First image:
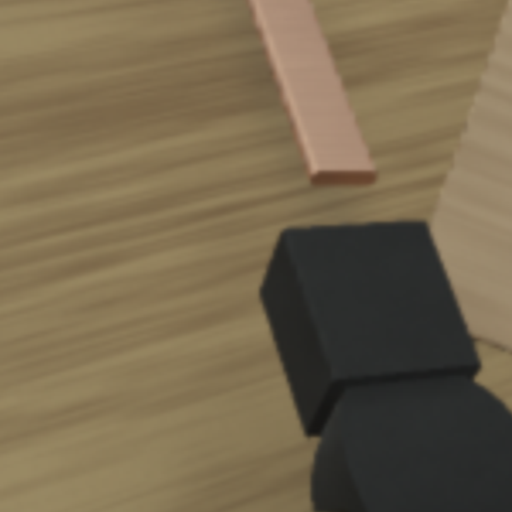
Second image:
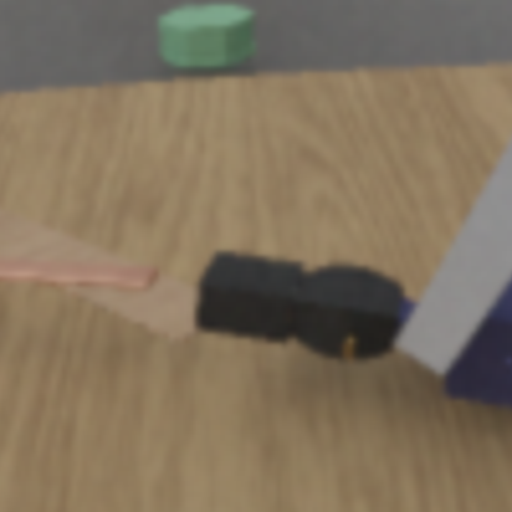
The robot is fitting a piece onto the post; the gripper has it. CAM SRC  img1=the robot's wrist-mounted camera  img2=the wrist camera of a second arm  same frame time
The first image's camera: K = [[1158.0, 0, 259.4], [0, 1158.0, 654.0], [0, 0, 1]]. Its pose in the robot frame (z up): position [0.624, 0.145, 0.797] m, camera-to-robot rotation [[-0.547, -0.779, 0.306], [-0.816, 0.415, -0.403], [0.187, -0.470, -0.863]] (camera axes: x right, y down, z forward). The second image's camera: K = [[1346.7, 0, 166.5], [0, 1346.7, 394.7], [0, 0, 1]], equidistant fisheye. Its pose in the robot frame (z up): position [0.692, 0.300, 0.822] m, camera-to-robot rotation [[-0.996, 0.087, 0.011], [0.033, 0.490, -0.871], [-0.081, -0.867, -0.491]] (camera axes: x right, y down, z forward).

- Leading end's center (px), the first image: [340, 256]
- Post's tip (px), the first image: [344, 178]
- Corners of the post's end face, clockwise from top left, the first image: [312, 171], [379, 170], [374, 185], [308, 186]
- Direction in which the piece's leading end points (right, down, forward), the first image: [-0.27, -0.92, 0.30]
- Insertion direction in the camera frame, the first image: [-0.23, -0.88, 0.43]
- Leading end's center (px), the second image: [205, 289]
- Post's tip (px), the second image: [153, 278]
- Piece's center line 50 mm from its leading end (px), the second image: [475, 331]
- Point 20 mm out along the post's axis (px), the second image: [255, 285]
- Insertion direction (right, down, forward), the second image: [-0.94, -0.09, 0.32]
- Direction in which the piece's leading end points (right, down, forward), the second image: [-0.97, -0.16, 0.20]
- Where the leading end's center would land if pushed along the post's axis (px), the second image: [146, 285]
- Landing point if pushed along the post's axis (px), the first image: [312, 175]
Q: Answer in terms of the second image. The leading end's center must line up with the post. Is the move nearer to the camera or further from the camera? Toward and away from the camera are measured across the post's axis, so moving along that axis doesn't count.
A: Further
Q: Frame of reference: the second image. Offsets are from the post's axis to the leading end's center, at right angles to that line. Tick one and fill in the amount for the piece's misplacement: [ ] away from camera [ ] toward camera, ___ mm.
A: Toward camera, 3.4 mm
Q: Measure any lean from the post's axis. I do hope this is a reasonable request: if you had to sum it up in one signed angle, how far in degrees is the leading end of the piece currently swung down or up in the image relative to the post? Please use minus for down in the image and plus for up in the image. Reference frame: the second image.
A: +5°
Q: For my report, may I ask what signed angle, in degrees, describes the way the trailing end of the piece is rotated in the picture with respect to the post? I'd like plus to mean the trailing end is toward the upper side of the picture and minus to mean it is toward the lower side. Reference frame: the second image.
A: -5°
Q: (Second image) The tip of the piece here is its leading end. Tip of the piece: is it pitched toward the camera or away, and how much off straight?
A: Toward, 7°
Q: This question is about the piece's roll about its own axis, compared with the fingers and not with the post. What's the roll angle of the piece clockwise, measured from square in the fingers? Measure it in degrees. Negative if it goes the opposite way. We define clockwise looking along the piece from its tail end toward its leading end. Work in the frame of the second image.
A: -13
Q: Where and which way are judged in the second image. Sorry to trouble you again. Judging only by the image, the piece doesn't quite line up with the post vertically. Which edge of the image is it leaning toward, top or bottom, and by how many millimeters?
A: Bottom, 1.3 mm
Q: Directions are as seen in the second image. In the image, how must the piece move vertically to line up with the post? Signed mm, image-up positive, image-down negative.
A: +1.3 mm
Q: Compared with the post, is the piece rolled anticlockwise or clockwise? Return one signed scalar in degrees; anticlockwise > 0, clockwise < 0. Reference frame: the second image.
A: -1
